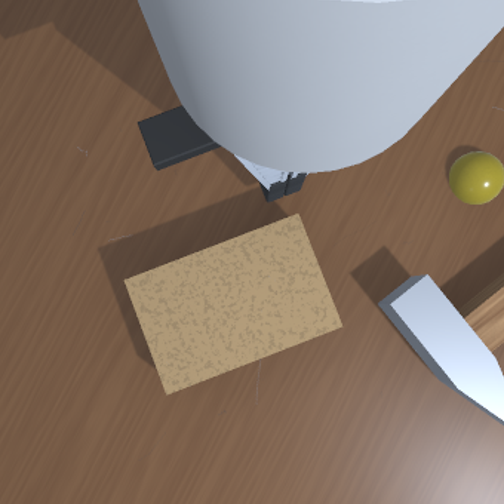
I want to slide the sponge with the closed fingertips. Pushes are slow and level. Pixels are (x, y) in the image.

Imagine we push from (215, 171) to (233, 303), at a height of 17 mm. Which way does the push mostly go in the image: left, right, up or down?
down

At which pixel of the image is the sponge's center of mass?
(234, 303)

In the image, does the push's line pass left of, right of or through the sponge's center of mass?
Through it

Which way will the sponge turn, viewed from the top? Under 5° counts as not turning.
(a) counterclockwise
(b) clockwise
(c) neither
c
